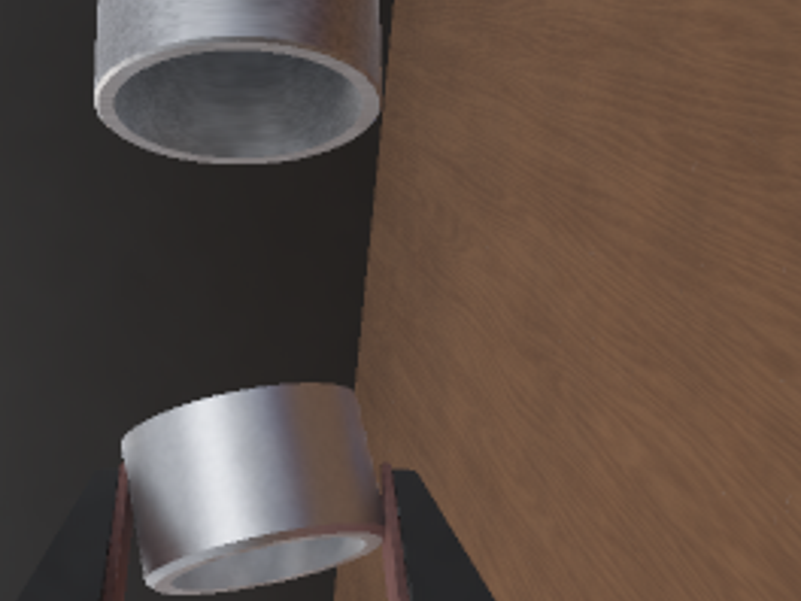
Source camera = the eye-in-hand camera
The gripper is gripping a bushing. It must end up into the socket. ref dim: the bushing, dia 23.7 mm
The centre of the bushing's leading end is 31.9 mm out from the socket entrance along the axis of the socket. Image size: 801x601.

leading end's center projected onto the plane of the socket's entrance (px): [240, 129]
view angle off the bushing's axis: 76°
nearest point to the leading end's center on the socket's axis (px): [237, 408]
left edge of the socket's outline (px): [114, 107]
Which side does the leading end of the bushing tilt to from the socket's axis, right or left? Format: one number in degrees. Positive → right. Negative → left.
-12
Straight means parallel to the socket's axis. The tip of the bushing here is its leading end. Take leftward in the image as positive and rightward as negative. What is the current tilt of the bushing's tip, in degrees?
12°
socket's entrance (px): [238, 107]
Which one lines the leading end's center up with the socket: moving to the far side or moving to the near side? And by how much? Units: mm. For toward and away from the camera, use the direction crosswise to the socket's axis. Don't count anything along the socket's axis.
near side, 5 mm
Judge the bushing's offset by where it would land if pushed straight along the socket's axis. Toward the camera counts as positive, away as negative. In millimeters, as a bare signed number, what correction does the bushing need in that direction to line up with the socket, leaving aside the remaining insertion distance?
5
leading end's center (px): [239, 423]
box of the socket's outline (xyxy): [114, 50, 362, 157]
